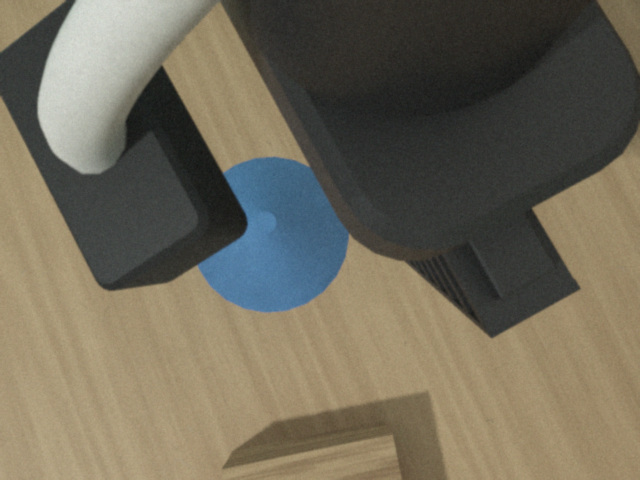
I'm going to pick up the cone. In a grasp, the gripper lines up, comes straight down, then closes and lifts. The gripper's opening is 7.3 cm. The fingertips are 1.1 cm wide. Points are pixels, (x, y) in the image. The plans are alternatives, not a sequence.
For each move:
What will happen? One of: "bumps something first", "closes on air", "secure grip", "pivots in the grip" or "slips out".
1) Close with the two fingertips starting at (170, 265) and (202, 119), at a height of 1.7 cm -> closes on air
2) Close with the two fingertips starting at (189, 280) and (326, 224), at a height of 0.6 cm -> bumps something first
